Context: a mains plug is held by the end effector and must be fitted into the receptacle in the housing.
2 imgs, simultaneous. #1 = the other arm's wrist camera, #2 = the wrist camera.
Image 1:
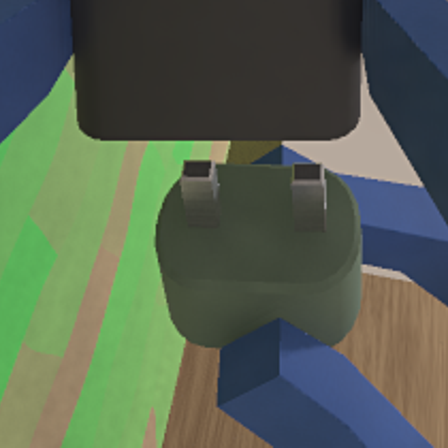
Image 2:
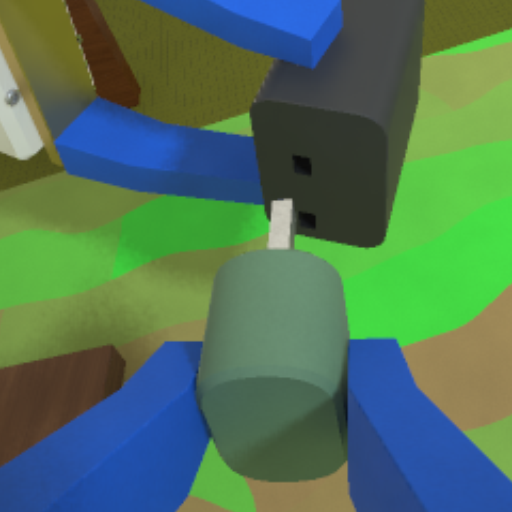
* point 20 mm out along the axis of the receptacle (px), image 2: (279, 264)
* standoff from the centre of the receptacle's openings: 20.8 mm
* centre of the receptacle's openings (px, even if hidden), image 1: (187, 91)
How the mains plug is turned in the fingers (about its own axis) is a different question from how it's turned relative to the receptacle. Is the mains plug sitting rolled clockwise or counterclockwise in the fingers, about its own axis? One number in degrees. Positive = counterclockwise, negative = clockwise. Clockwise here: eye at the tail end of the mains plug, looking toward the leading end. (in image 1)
+4
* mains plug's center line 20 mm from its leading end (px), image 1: (258, 231)
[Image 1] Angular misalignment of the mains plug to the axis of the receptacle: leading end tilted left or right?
left
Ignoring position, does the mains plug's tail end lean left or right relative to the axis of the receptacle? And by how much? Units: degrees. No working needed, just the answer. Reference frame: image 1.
right, 4°
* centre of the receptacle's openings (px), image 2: (304, 194)
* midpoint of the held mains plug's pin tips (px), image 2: (291, 240)
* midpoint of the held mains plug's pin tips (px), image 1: (252, 170)
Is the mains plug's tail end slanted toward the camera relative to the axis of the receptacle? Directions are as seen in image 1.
no
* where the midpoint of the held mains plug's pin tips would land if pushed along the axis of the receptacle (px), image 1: (251, 76)
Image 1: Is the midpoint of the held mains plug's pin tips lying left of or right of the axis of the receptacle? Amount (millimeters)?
right, 12.1 mm
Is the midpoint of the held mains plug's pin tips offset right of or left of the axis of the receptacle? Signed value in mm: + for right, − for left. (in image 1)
+12.1
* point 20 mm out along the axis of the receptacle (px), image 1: (189, 184)
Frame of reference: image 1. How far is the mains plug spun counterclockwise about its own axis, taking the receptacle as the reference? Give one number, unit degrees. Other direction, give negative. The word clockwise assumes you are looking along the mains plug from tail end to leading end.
+4
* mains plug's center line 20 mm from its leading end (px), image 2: (284, 328)
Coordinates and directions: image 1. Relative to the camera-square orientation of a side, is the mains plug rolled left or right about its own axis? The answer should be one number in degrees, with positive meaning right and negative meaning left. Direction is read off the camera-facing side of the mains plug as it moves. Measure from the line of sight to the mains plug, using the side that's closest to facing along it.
-13
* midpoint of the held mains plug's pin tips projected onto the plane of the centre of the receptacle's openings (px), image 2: (317, 166)
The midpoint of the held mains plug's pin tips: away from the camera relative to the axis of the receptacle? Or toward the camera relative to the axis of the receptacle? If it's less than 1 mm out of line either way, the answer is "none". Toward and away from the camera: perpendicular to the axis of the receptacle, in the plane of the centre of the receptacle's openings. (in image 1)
away
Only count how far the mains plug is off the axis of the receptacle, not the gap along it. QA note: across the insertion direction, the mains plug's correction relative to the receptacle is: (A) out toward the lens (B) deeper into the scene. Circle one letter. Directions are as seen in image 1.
A
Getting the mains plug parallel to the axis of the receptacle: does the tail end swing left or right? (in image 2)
left
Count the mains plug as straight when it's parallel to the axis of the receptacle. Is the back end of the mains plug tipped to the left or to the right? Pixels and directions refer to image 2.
right
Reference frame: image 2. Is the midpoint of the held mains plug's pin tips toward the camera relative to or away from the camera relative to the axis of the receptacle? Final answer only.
toward
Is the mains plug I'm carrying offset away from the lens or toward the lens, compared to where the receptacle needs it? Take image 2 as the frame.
It's offset toward the lens.
